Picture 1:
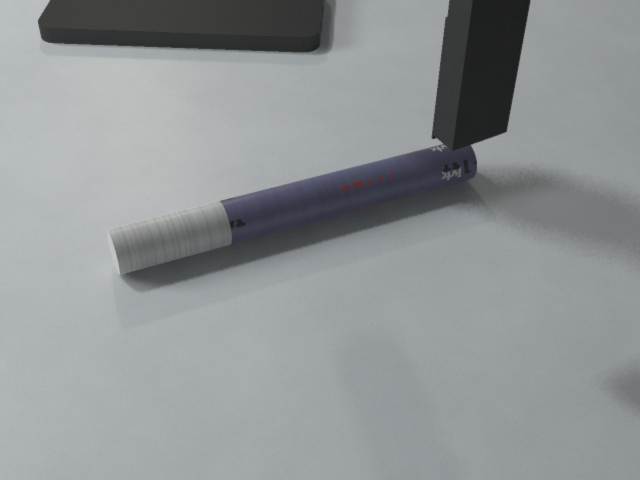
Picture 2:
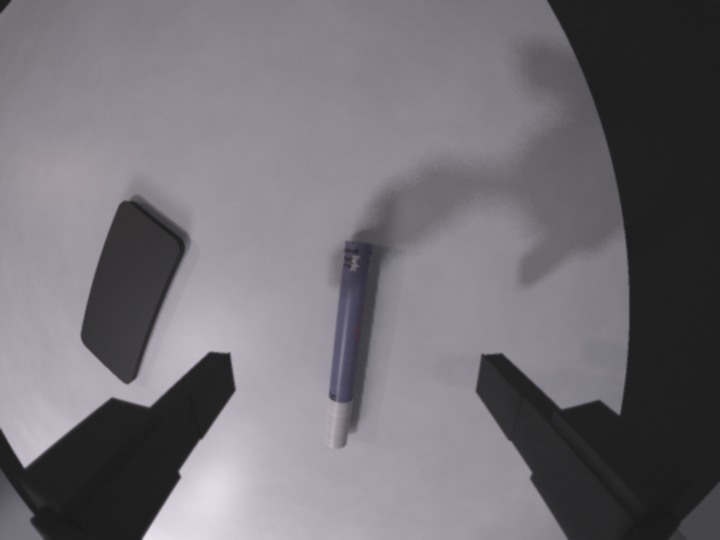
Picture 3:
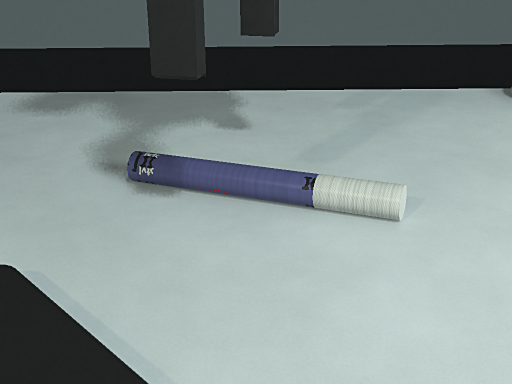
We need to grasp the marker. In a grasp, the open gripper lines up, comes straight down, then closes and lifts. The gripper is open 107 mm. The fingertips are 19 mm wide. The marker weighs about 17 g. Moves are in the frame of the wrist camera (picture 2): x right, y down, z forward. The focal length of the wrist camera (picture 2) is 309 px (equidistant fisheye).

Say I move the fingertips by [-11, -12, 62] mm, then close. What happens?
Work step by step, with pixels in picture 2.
Open fingertips: [254, 322] and [426, 324]
Their height above the table: 7 mm
Way in: clear.
The fingers overlap it by 10 mm from their tips.
Width at the pads: 15 mm
Once gripped, the pads press on it head-on.
Weight: about 17 g
Center of mass: [345, 356], 21 mm horizontally from the middle of where it's gripped
The pads can hold that.
Answer: It's held firmly, and lifts cleanly.
